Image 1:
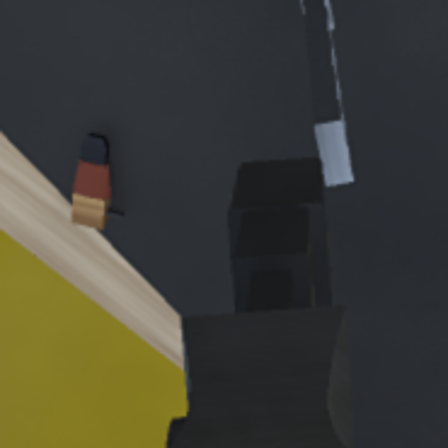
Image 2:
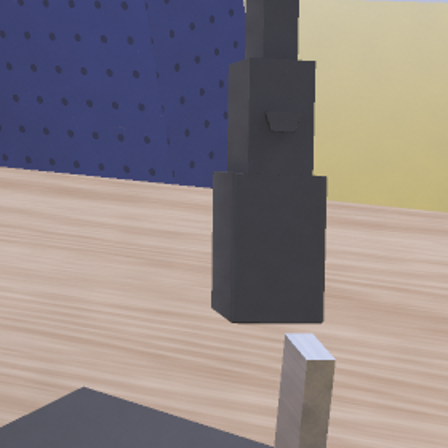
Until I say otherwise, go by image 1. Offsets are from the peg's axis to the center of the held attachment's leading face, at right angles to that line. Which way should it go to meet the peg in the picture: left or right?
Right
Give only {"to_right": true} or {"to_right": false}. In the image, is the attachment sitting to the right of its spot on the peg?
{"to_right": false}
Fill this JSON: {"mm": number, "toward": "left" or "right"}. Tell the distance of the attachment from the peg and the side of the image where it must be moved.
{"mm": 9.5, "toward": "right"}
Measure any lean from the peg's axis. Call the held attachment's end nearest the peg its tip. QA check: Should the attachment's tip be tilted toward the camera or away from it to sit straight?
The tip should be tilted 13.1° toward the camera.
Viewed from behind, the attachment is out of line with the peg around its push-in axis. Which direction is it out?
Clockwise
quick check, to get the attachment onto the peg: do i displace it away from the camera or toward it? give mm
toward the camera, 8.0 mm
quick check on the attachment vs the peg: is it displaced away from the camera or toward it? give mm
away from the camera, 8.0 mm
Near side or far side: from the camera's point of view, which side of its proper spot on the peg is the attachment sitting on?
Far side
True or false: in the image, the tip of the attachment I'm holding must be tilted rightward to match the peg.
False
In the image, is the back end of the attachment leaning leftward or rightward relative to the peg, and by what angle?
Leftward, 1.6°
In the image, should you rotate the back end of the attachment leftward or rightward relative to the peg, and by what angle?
Rightward, 1.6°
